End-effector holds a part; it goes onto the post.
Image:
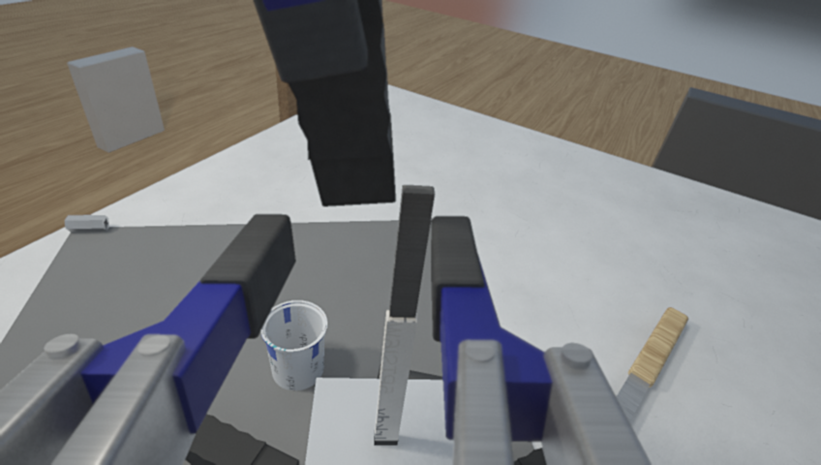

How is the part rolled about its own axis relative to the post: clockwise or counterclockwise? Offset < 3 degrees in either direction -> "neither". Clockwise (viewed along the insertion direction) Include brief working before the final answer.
Across its lower end, its midline runs from (322, 188) to (395, 184)
Matched to the post, that would run from (322, 187) to (395, 184)
So it's rolled about 1° counterclockwise
Answer: neither
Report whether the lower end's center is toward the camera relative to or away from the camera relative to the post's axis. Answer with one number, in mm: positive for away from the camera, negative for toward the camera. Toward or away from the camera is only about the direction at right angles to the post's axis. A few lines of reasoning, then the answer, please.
Lower end at (359, 186), post at (418, 186)
Gap along the axis ≈ 3.3 mm
Pushed straight on, it lands at (358, 195)
Its miss has a component of 13.7 px toward the camera
Scale that way ≈ 1.74 px/mm
Offset = 13.7 / 1.74 = 7.9 mm
Answer: -7.9
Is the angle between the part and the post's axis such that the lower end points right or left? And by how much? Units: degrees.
right, 6 degrees
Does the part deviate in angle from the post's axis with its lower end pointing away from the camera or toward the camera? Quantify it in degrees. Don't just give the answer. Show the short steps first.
If it were straight, the part would be seen about 57° from end-on
It's seen about 43° from end-on
Its rear end leans 57 - 43 = 14° toward the camera, so its lower end points away from the camera
Answer: away, 14 degrees
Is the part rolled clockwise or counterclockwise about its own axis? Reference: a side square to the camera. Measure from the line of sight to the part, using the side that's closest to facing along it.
clockwise
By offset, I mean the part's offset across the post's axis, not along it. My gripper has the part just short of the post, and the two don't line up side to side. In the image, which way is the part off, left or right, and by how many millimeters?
Left, 18.7 mm
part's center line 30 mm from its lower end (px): (346, 105)
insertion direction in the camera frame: [-0.10, 0.78, 0.62]
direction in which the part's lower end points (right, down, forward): [0.02, 0.60, 0.80]
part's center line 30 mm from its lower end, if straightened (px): (362, 91)
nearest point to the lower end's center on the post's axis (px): (420, 178)
